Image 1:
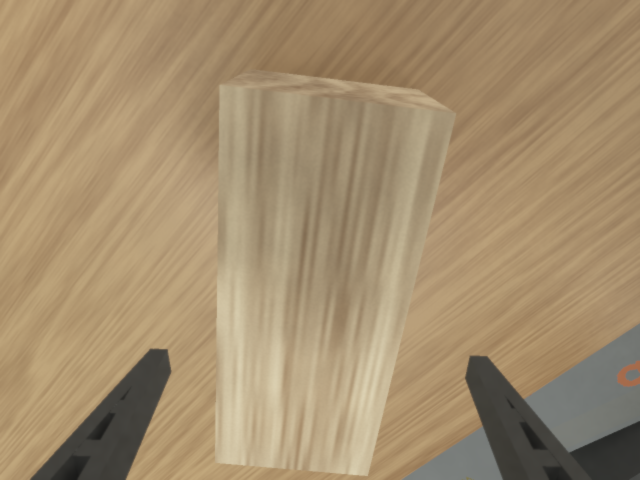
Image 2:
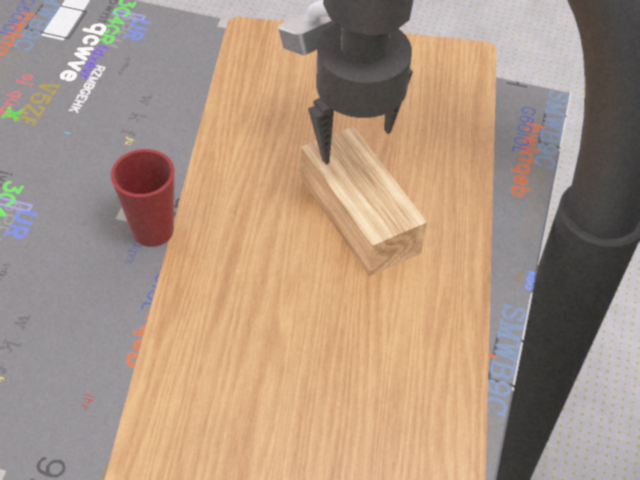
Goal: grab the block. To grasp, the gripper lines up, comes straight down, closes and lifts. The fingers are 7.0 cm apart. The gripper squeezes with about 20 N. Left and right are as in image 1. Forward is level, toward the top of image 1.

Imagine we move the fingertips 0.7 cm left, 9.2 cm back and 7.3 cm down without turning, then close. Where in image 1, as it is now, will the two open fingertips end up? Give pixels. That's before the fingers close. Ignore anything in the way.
[232, 405] and [378, 408]

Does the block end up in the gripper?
No

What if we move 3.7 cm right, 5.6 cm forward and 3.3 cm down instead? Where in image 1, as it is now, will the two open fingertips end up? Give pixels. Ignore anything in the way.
[326, 92] and [610, 98]

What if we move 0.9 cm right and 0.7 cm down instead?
[214, 340] and [496, 346]

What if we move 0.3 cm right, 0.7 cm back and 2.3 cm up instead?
[152, 470] and [515, 478]

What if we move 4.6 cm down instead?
[214, 265] and [426, 269]
